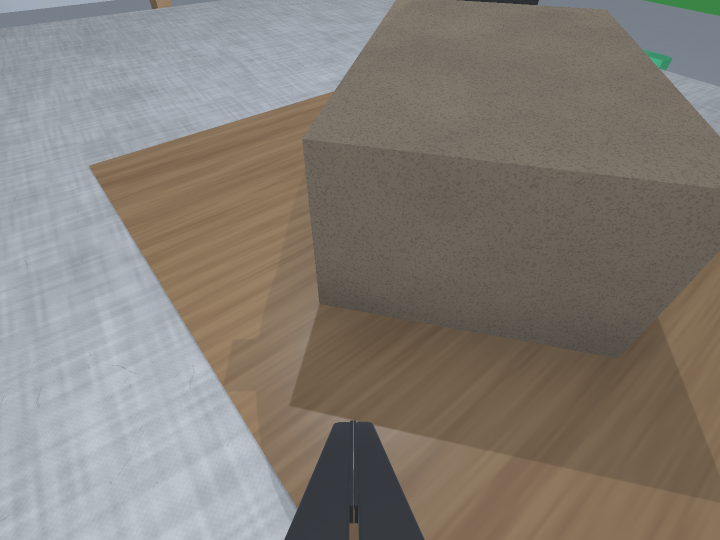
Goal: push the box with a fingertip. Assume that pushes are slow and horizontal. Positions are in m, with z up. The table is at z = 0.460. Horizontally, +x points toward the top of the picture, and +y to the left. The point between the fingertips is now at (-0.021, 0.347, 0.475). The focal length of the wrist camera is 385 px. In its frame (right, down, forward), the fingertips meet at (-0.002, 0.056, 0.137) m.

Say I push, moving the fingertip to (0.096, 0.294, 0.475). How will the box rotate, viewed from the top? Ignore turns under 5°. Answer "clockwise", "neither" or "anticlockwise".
neither
